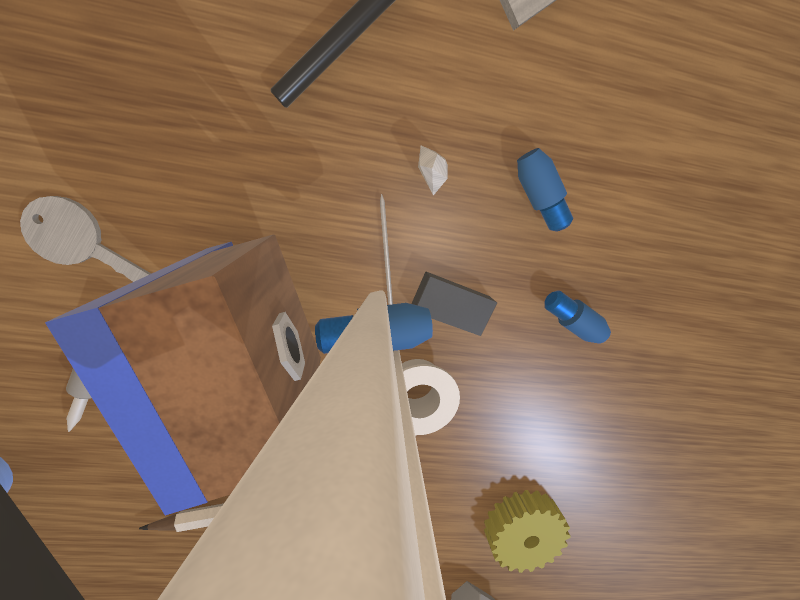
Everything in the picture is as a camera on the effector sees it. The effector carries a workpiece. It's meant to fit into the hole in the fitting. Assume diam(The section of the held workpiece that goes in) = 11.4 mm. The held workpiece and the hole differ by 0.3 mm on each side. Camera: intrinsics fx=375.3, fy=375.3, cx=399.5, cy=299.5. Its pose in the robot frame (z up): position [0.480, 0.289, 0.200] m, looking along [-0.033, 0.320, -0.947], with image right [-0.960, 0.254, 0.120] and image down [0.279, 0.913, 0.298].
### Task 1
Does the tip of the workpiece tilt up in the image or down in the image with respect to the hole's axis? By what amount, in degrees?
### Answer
Up, 9 degrees
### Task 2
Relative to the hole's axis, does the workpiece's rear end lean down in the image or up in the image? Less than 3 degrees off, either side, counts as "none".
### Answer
Down
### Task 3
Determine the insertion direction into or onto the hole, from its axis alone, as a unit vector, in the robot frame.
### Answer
[1.00, 0.00, 0.00]
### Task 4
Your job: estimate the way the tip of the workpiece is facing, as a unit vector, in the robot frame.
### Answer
[0.98, -0.18, 0.02]
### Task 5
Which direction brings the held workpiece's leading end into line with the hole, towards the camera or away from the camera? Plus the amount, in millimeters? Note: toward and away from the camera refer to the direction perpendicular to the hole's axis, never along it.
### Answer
Towards, 4 mm
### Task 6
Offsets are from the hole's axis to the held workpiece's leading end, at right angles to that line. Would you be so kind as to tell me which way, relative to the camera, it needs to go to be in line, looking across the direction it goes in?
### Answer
Toward the camera
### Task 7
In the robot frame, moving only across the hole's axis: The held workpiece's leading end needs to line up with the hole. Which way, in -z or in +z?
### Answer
+z
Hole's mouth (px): (292, 344)
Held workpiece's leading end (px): (317, 337)
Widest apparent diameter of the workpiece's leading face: 25 px
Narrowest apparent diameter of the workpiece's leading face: 3 px
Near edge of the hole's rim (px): (287, 346)
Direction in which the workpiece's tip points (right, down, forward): [-0.99, 0.12, -0.11]
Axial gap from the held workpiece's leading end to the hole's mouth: 7 mm
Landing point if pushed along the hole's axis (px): (295, 343)
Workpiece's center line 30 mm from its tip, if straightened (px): (405, 311)
